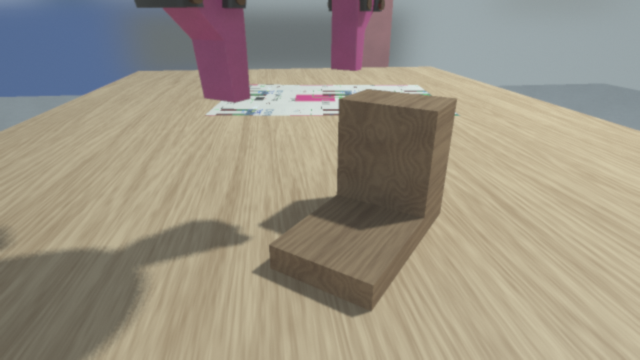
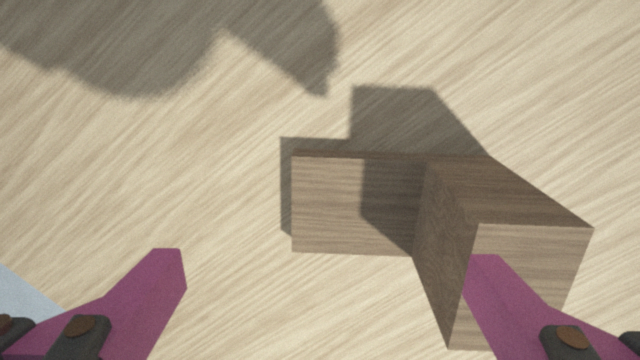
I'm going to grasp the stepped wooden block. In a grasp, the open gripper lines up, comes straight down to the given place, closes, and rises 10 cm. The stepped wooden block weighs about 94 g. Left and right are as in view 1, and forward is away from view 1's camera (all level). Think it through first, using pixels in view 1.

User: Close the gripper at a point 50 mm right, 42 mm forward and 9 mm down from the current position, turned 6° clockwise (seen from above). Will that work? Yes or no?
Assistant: Open fingertips: (366, 97) and (430, 77)
Their height above the table: 74 mm
Way in: clear.
Between the pads: nothing. They close 7 mm short of it.
Answer: No
